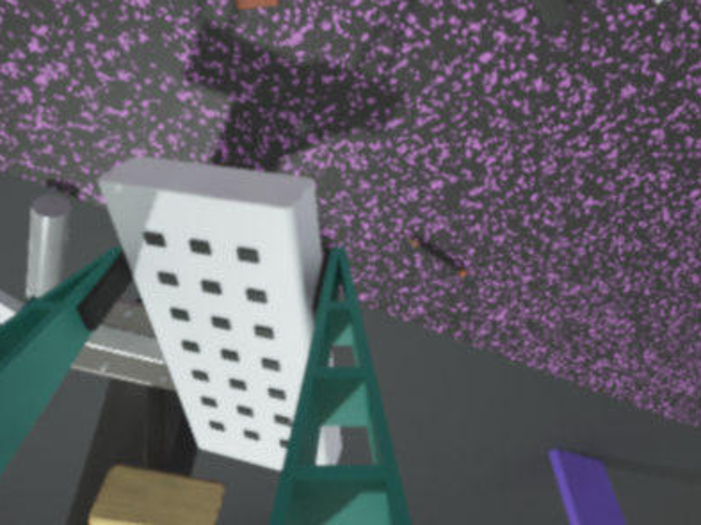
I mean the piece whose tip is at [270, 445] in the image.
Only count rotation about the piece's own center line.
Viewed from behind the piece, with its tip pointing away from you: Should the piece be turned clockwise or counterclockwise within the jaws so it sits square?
Counterclockwise
